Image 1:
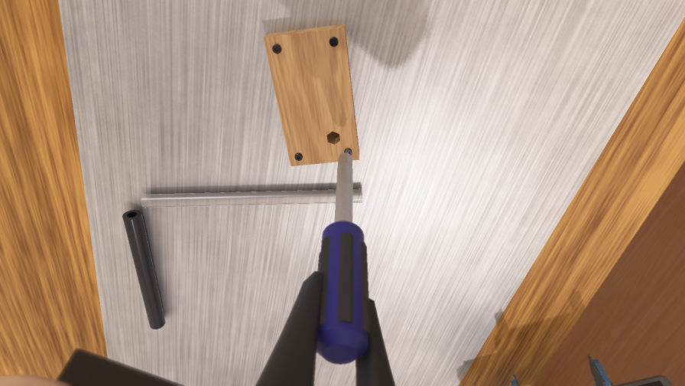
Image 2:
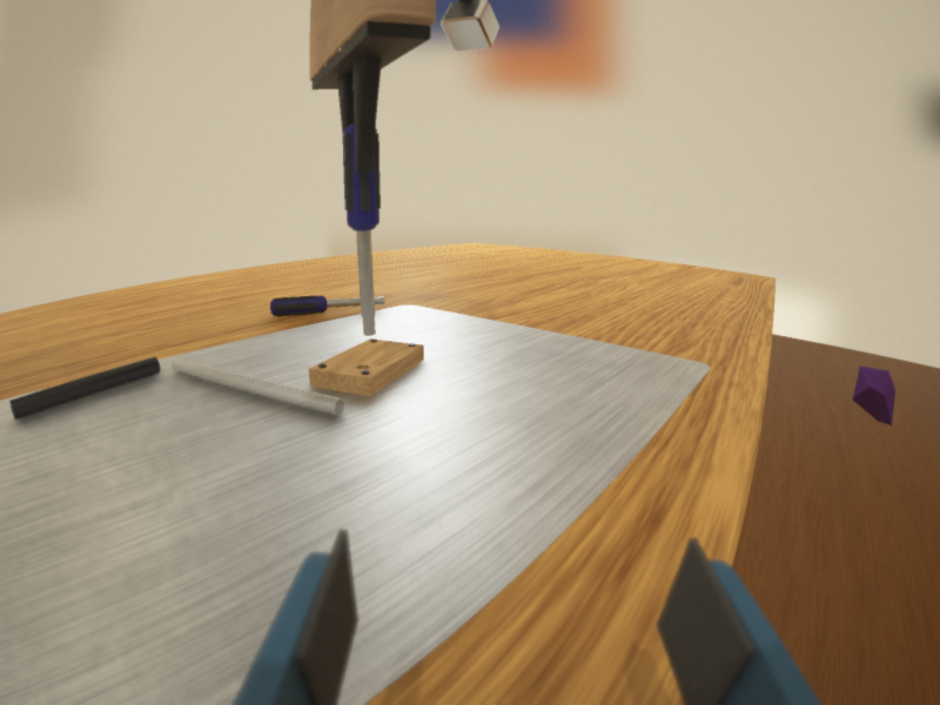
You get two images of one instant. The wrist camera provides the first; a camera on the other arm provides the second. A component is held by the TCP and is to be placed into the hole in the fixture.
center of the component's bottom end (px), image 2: [369, 334]
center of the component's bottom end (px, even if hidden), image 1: [345, 157]
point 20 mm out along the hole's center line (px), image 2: [361, 330]
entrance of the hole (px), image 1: [333, 138]
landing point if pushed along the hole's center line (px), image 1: [346, 141]
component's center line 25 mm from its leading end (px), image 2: [366, 286]
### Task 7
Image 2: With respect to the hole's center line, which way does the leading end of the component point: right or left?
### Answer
right
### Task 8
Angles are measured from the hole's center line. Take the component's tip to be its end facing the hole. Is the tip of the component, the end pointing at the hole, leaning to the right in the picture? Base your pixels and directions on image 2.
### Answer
Yes
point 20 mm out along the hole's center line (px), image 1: [331, 154]
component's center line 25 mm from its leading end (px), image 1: [344, 187]
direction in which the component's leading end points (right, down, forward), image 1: [0.02, -0.59, 0.80]
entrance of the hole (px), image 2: [362, 367]
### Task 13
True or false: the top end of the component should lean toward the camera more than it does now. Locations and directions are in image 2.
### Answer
False
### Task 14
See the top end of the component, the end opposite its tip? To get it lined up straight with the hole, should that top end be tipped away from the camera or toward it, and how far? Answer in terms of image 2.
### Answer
Away from the camera, 5 degrees.
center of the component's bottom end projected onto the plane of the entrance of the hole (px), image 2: [370, 370]
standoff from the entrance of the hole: 19.3 mm
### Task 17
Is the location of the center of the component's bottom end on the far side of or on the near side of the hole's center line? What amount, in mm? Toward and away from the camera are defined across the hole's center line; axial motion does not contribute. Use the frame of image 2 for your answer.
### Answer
5.6 mm to the near side
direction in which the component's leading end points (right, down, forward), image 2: [0.00, 0.93, 0.37]
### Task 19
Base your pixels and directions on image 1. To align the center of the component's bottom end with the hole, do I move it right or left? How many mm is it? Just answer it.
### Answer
7.0 mm left
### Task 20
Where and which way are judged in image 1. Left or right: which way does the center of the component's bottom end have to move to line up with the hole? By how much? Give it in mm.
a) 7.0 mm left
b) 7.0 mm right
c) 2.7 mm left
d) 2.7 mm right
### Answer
a
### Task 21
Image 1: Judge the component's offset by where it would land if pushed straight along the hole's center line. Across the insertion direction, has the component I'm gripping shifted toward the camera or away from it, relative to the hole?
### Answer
It has shifted away from the camera.
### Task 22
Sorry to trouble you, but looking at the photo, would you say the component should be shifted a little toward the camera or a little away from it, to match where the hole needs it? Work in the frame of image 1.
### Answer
toward
